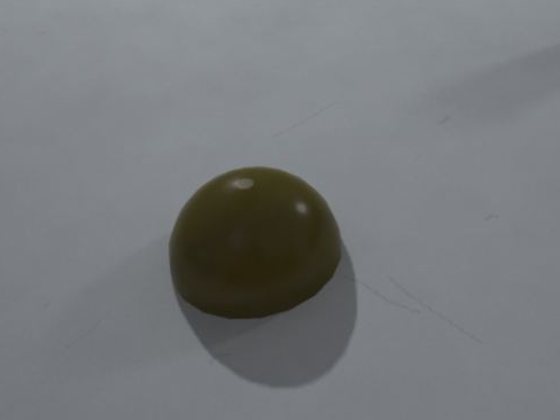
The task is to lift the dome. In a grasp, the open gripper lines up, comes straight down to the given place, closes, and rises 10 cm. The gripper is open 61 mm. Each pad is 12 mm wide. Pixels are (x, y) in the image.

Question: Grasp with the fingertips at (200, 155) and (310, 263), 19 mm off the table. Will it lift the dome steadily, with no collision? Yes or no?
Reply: No
